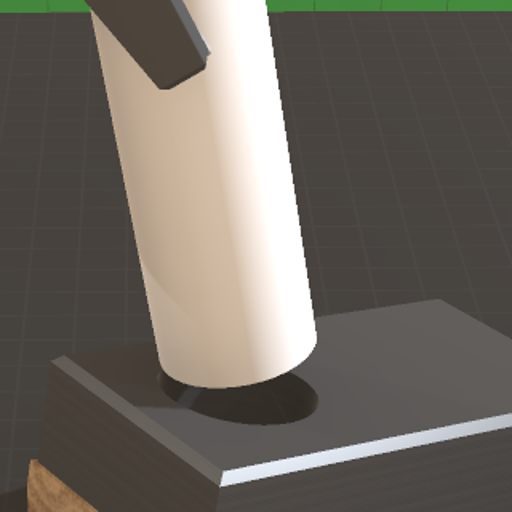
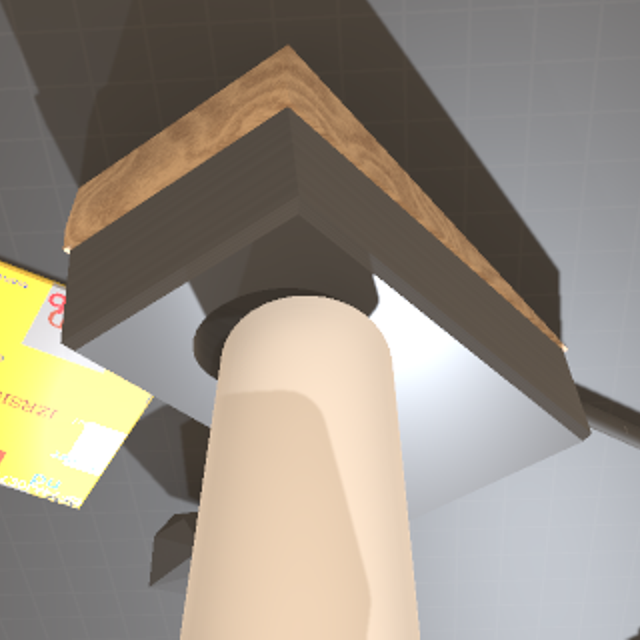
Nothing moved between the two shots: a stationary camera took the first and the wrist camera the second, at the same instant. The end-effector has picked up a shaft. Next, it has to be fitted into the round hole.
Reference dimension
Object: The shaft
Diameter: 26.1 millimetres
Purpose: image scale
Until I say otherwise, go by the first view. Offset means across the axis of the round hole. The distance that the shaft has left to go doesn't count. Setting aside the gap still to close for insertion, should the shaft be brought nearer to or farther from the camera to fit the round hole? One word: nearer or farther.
nearer
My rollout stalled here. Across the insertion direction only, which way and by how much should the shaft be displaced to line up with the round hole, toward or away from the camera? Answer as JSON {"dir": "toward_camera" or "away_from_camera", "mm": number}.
{"dir": "toward_camera", "mm": 3.8}
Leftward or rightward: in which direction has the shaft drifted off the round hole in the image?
Leftward
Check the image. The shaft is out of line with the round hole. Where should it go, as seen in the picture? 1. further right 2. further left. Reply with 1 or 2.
1
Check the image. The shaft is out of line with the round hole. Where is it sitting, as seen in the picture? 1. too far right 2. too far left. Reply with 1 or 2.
2
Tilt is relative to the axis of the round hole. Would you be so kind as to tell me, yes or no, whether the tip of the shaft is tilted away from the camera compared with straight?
Yes
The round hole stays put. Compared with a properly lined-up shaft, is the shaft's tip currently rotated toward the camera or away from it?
The tip is rotated 7° away from the camera.
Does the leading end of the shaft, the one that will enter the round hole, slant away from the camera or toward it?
away
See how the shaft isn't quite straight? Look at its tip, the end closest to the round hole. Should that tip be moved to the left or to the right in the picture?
Left
